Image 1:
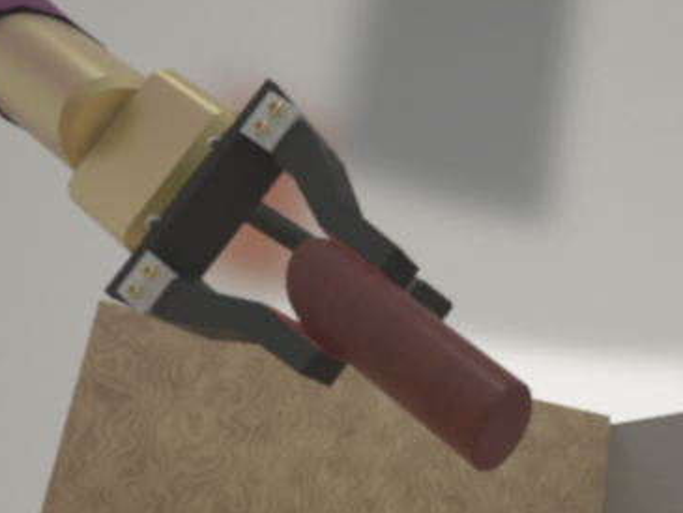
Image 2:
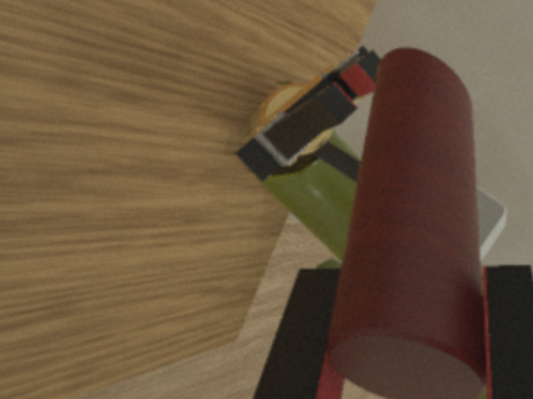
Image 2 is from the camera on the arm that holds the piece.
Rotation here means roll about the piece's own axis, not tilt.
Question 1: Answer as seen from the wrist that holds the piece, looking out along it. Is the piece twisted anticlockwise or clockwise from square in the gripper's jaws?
Anticlockwise

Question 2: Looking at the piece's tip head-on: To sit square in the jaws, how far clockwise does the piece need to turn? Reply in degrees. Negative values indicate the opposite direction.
-22

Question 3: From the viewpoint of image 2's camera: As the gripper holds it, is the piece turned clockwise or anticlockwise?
Anticlockwise

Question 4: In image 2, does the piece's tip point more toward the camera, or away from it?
Away

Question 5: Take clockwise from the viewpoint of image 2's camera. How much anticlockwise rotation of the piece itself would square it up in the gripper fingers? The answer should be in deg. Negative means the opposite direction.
-22
